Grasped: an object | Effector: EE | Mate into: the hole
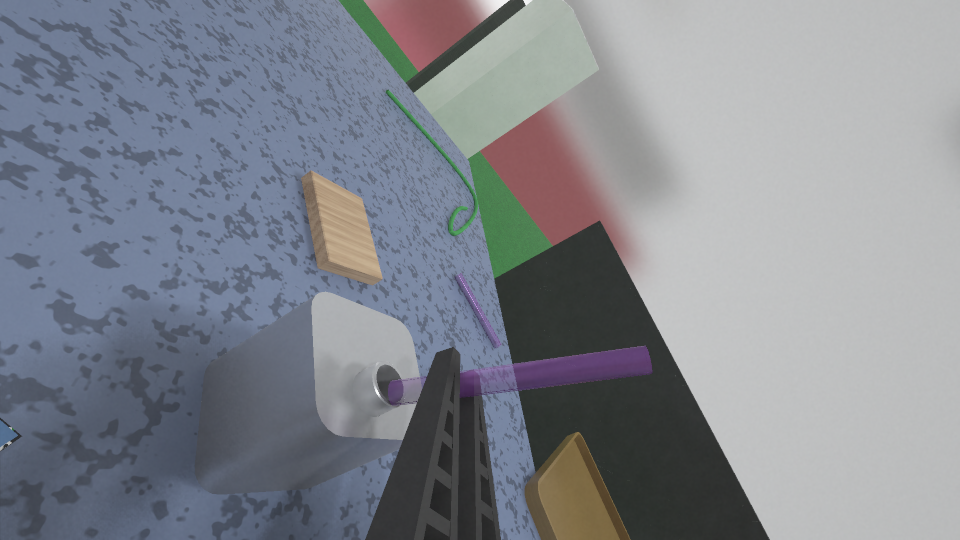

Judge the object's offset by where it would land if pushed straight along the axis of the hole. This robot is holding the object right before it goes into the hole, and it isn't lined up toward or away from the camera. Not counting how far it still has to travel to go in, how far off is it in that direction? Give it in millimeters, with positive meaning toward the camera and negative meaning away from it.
+3 mm
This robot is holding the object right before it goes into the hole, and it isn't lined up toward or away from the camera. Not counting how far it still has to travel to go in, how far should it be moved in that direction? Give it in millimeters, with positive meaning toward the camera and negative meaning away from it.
-3 mm
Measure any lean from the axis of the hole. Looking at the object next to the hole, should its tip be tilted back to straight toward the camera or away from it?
Its tip should be tilted back away from the camera.
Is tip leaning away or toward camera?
toward
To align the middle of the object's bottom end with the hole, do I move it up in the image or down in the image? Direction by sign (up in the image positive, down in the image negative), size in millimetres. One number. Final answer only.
3
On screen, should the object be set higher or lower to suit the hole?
higher
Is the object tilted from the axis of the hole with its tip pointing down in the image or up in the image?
up
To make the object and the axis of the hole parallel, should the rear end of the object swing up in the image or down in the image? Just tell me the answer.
up
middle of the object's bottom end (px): (393, 393)
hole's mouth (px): (390, 383)
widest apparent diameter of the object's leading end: 26 px
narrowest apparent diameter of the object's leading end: 11 px
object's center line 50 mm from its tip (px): (553, 372)
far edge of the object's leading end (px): (398, 389)
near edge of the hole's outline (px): (379, 388)
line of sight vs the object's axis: 65°
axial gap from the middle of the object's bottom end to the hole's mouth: 1 mm
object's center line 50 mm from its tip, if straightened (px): (532, 324)
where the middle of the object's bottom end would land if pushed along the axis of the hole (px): (390, 394)
